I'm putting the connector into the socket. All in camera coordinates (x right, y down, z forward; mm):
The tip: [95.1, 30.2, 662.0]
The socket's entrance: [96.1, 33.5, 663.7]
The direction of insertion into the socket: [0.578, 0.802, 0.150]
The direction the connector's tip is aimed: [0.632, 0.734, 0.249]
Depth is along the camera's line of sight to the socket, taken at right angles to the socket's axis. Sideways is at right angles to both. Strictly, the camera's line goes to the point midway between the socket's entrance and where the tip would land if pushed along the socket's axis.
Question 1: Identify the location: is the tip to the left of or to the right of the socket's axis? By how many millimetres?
1 mm right
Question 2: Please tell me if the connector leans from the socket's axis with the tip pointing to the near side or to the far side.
Far side
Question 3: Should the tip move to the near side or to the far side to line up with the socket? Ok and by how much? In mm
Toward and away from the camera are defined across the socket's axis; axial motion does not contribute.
1 mm to the far side
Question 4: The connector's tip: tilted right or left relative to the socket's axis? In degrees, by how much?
4° right
